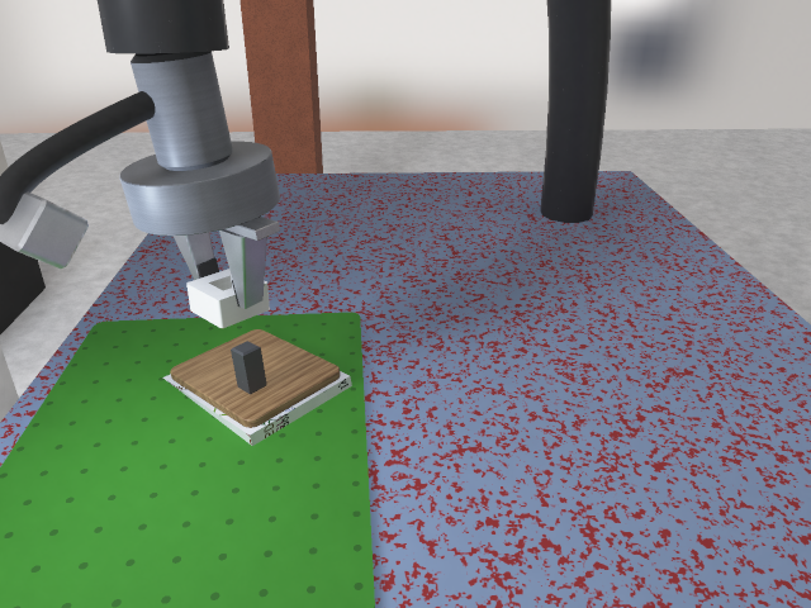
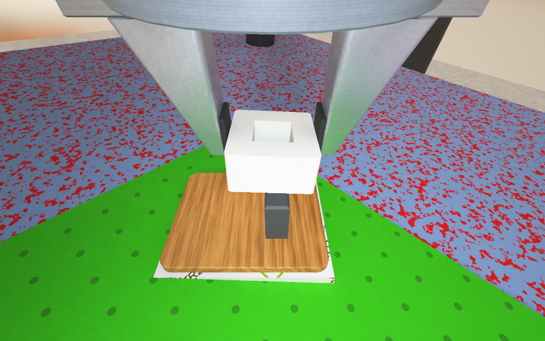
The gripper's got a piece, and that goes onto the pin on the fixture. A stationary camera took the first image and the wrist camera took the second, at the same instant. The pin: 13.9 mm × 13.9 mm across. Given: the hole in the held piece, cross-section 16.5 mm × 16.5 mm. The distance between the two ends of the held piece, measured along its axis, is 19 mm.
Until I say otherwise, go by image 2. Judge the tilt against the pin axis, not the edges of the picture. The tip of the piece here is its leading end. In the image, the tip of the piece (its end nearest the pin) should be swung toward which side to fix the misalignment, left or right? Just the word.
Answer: right
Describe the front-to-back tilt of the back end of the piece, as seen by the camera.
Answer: Leaning away from the camera
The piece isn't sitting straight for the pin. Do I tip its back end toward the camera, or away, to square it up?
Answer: Toward
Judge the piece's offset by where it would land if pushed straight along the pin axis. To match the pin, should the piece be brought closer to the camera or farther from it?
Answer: Farther
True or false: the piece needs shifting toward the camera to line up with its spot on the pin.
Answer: False
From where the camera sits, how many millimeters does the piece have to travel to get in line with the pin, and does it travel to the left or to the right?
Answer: 3.1 mm, to the right
